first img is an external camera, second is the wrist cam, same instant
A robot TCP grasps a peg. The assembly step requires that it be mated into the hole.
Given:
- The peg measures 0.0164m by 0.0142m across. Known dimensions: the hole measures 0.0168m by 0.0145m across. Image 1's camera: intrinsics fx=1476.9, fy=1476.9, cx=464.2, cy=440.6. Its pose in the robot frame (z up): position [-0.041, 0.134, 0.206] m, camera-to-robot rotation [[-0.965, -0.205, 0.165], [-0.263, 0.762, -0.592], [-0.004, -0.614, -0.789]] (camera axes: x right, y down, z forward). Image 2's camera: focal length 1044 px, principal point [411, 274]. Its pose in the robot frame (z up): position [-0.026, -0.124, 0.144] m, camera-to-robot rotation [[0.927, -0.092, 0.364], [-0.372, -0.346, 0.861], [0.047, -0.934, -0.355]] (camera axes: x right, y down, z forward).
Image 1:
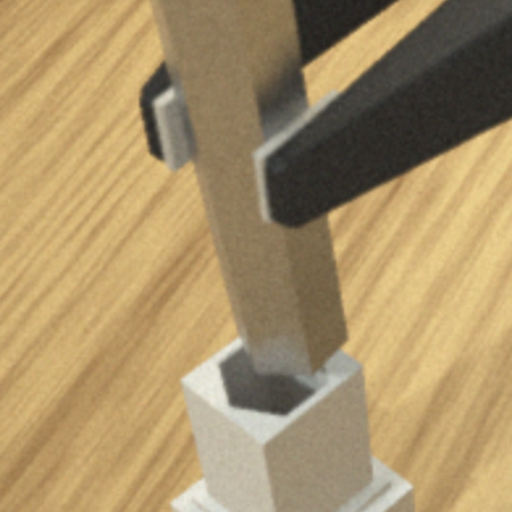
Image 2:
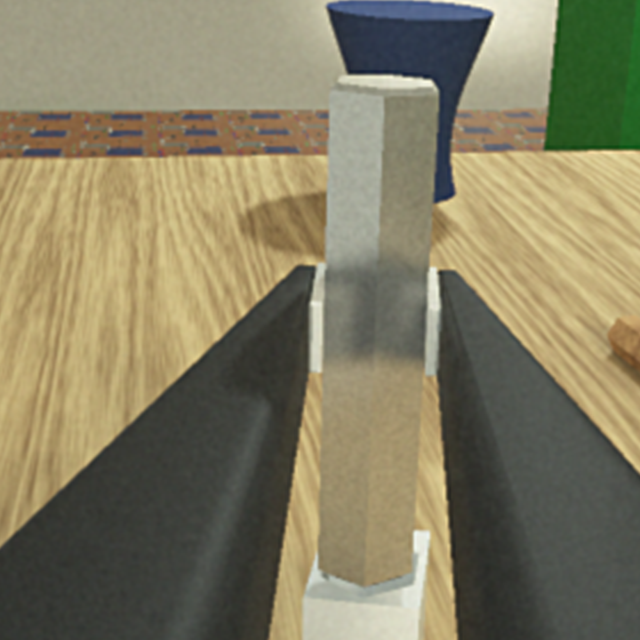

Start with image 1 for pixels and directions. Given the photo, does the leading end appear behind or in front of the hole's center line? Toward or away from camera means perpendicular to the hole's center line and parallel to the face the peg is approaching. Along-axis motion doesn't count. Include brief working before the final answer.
Image 1: leading end at [293, 340], hole at [272, 372]
Image 2: leading end at [365, 561], hole at [370, 563]
Let g be the gap along the axis, d the offset away from image 1's camera, and s the offset to the right in image 1
s ≈ 3.8 mm
In image 1 it looks 4.2 mm out along the axis: 0.66 g + 0.75 d - 0.01 s = 4.2
In image 2 it looks 0.3 mm out along the axis: 0.81 g - 0.4 d - 0.43 s = 0.3
Solving: g = 3.6 mm, d = 2.5 mm
So: Behind

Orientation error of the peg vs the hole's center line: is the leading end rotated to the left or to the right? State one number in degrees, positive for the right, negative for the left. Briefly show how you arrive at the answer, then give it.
Leading end at [293, 340]
50 mm back along its center line: [235, 72]
If it were straight, that would be at [253, 59]
The difference has a component of 19.8 px to the left
At about 8.49 px/mm, that's 19.8 / 8.49 = 2.3 mm
Its top leans asin(2.3 / 50) = 3° that way, so its leading end points to the right
So: 3

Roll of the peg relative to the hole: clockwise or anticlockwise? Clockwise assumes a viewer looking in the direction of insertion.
Anticlockwise

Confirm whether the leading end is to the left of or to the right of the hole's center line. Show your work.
Leading end at [293, 340], hole at [272, 372]
Gap along the axis ≈ 3.6 mm
Pushed straight in, it lands at [296, 356]
Its miss has a component of 26.1 px to the right
Scale that way ≈ 6.85 px/mm
Offset = 26.1 / 6.85 = 3.8 mm
So: Right

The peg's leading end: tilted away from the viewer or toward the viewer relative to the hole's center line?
Away

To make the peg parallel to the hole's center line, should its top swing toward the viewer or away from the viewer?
Away

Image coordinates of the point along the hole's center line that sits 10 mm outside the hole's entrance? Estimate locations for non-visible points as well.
[264, 326]

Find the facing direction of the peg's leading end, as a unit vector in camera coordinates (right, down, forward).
[0.04, 0.58, 0.82]

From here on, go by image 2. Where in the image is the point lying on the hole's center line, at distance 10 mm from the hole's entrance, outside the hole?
[372, 509]

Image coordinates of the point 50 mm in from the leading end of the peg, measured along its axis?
[378, 250]

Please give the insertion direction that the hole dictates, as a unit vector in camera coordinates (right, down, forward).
[-0.05, 0.93, 0.35]

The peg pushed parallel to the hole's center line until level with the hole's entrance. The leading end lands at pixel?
[364, 580]
